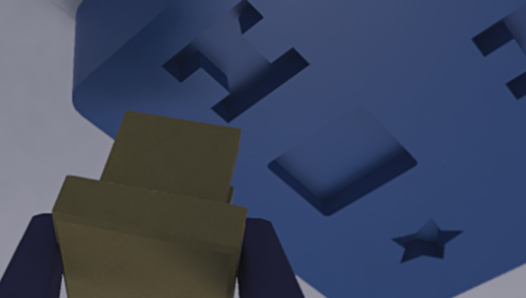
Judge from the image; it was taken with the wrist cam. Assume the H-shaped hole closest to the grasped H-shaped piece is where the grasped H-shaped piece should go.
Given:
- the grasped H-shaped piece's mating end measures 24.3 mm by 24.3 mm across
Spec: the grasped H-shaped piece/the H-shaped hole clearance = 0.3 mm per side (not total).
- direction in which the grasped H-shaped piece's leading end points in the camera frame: [0.26, -0.78, 0.57]
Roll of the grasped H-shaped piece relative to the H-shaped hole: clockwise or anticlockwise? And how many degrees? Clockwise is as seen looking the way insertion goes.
clockwise, 44 degrees
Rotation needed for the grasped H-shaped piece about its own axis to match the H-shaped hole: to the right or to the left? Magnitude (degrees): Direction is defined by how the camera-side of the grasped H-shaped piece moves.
left, 44 degrees
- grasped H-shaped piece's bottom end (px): x=181, y=159
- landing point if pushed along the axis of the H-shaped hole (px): x=174, y=87
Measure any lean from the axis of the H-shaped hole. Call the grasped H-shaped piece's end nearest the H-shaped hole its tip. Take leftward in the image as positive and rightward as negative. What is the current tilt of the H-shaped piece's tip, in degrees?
-17°
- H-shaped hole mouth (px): x=235, y=65
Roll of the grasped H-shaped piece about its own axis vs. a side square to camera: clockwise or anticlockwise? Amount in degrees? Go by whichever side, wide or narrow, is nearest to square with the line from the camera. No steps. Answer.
anticlockwise, 10 degrees
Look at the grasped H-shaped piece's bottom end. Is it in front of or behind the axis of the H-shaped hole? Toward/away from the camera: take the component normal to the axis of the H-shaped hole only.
behind
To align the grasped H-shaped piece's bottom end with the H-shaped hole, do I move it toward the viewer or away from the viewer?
toward
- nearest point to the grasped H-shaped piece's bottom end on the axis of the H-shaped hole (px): x=249, y=137
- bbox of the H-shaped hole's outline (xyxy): [165, 5, 305, 117]
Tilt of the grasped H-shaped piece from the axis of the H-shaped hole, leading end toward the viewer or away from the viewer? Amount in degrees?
toward, 2 degrees
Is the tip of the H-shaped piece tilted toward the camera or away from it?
toward
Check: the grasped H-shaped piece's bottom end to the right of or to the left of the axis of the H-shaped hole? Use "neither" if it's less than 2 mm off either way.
left
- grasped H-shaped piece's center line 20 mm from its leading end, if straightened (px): x=188, y=226
